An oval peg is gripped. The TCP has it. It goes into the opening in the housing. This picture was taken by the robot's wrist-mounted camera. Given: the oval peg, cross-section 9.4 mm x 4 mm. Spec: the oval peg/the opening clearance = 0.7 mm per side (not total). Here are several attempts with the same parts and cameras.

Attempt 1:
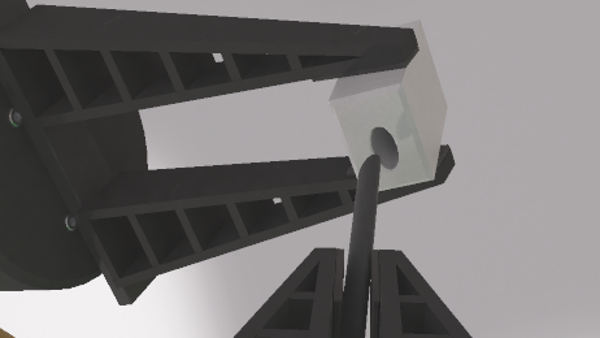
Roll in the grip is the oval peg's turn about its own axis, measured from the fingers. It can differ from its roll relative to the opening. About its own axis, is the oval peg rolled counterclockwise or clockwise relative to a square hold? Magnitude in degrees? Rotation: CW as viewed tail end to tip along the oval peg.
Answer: 18° clockwise
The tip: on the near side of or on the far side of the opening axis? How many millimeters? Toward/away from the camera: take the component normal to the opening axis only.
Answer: 2 mm to the far side
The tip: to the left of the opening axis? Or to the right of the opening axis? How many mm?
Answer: 2 mm left
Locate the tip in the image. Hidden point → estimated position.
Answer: (369, 170)
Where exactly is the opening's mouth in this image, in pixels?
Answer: (384, 149)
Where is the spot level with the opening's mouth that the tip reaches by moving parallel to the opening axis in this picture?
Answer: (374, 154)

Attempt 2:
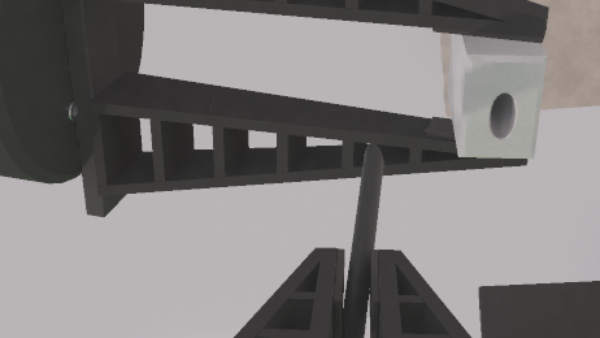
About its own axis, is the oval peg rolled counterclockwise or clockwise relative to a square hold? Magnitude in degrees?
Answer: 6° counterclockwise
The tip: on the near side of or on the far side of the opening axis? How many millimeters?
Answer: 1 mm to the far side
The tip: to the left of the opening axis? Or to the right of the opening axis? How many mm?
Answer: 28 mm left
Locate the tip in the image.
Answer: (374, 159)
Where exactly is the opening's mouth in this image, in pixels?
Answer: (502, 116)
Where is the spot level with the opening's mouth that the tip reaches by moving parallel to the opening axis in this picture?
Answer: (374, 139)

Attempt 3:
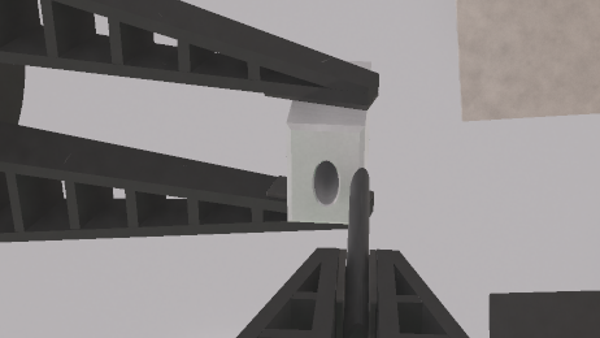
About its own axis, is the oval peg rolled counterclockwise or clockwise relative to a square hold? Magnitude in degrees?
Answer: 7° clockwise
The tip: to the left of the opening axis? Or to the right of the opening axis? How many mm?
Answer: 7 mm right
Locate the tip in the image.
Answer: (359, 185)
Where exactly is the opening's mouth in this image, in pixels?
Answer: (326, 183)
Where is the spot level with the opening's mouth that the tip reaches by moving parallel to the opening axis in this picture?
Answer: (359, 185)

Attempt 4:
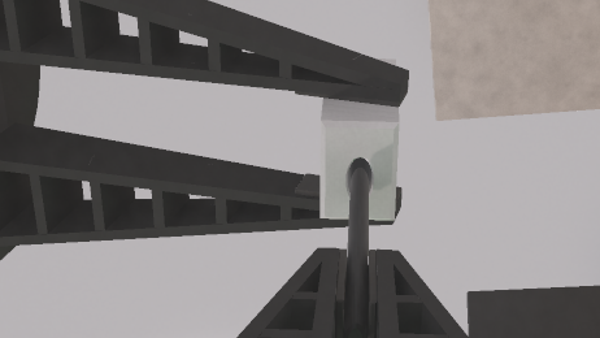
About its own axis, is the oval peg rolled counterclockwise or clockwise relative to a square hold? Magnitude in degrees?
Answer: 0°
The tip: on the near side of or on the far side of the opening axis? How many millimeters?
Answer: 0 mm
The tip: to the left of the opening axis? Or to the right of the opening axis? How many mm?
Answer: 0 mm
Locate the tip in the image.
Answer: (359, 185)
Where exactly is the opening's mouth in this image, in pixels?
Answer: (359, 180)
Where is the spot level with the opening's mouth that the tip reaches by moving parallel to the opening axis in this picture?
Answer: (359, 180)

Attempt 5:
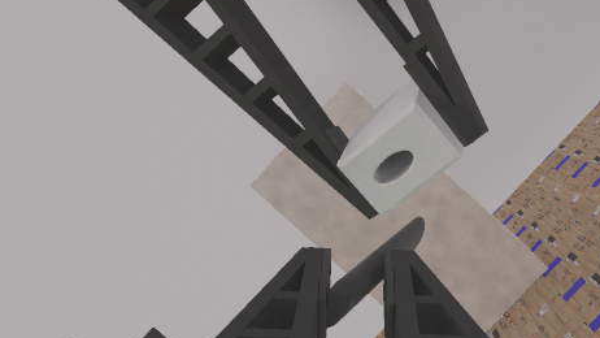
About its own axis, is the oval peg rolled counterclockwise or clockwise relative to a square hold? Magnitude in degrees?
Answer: 23° clockwise
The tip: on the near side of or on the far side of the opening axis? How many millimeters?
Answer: 8 mm to the far side
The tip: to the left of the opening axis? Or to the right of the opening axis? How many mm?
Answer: 8 mm right
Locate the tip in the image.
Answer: (413, 235)
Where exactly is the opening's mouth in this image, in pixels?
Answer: (393, 167)
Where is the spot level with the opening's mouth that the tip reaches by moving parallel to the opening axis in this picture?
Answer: (419, 210)
